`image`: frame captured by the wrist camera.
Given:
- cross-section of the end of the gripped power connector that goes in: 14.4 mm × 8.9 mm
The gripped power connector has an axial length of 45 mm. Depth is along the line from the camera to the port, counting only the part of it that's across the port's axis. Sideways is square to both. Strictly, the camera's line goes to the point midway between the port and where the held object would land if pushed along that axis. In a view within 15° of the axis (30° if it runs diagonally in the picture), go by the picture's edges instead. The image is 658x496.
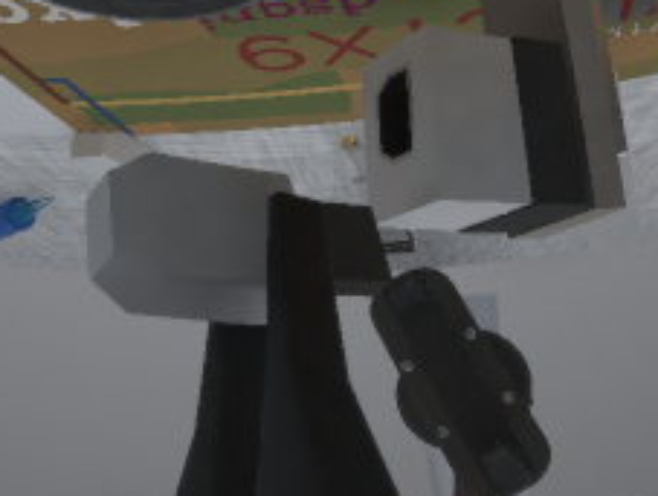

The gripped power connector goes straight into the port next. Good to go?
Not yet. Tilt the gripped power connector's tail end 4 degrees farther from the camera, pivoting on its leading end. Turn it 20 degrees clockwise, as seen from its tail end. Move the gripped power connector 24.3 mm up in the image and 6.6 mm farther from the camera. Then push it straight in.
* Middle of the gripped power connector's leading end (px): (367, 256)
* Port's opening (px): (394, 116)
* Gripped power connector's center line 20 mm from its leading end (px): (256, 247)
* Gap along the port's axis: 6.1 mm
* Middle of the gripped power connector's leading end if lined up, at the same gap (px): (364, 112)
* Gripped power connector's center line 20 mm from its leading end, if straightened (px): (252, 248)
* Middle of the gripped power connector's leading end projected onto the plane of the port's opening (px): (400, 257)
